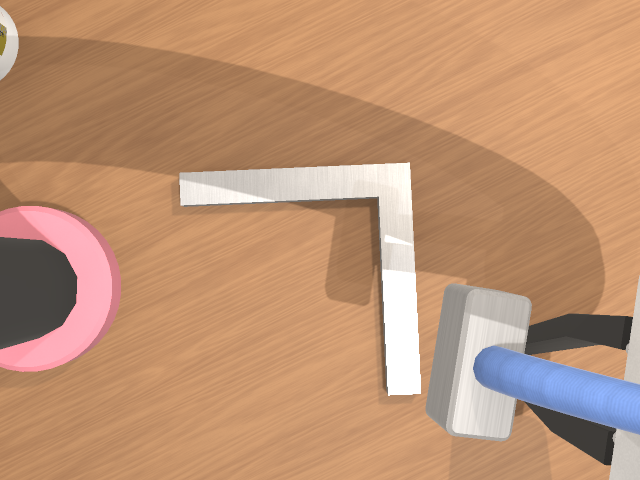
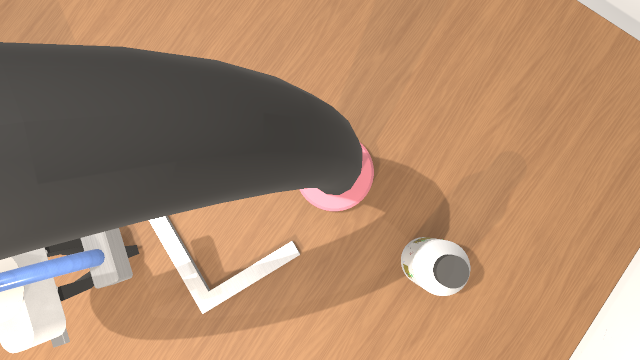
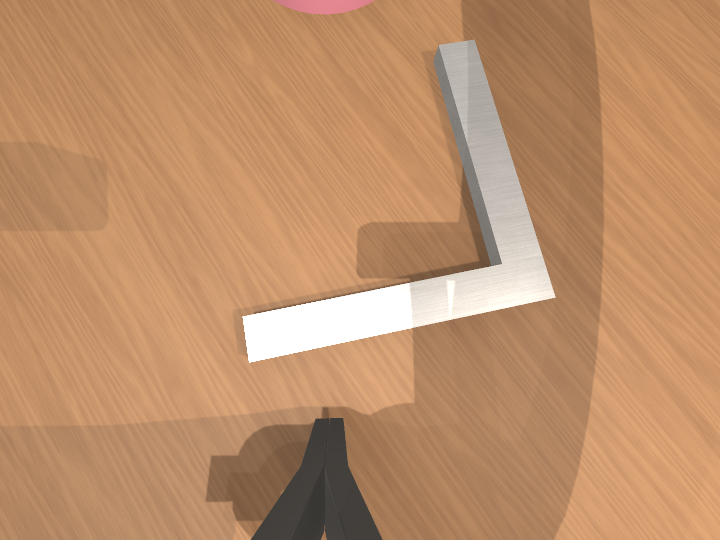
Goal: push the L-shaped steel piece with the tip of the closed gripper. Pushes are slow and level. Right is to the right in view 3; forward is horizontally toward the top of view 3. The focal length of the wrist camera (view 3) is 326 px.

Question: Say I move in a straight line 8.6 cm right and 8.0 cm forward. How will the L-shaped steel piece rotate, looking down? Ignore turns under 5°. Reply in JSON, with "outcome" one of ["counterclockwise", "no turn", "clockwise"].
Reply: {"outcome": "counterclockwise"}

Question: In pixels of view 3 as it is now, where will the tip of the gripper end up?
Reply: (528, 247)
